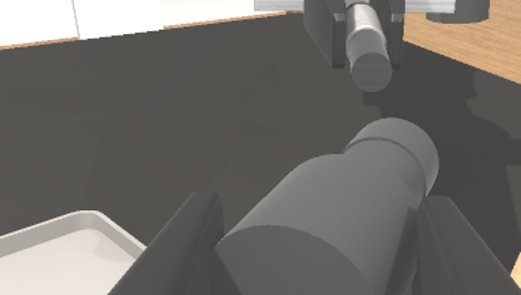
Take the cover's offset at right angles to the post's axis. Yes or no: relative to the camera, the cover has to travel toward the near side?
No
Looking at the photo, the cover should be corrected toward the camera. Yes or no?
No
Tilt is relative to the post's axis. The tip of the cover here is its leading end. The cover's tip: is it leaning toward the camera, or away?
away
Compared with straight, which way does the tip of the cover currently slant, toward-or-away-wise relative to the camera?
Away from the camera
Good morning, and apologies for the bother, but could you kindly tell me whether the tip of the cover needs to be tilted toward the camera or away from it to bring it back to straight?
Toward
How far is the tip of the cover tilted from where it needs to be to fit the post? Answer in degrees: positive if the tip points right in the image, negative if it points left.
+18°
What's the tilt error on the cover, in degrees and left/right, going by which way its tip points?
18° right
